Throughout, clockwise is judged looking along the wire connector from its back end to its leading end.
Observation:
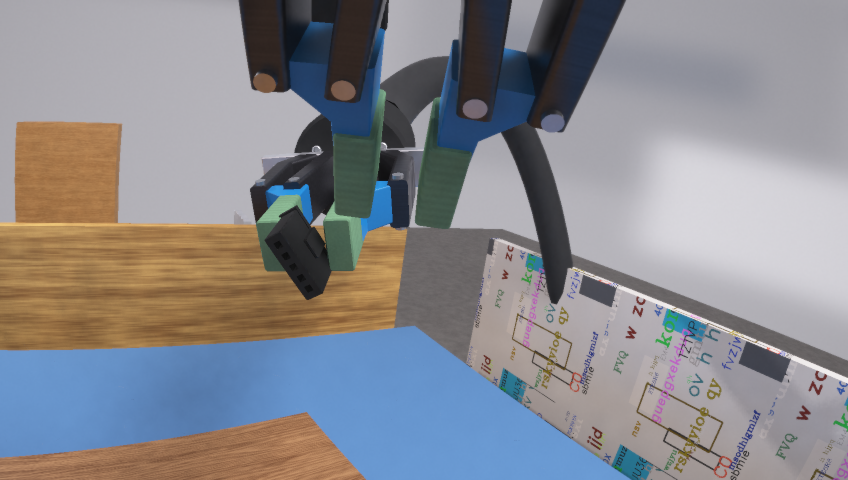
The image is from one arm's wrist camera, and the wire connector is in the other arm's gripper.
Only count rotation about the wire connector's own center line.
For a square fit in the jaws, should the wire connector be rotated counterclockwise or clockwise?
Counterclockwise

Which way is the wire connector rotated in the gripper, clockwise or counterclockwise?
Clockwise
